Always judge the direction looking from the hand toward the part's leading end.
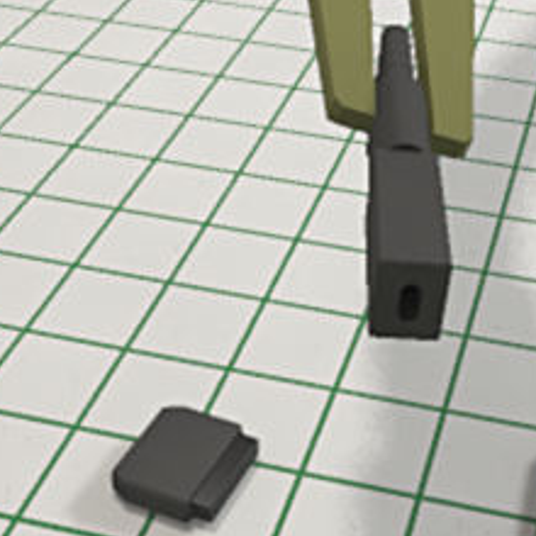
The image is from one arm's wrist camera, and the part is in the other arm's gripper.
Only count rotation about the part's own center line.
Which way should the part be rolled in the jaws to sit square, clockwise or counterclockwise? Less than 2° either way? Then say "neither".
counterclockwise
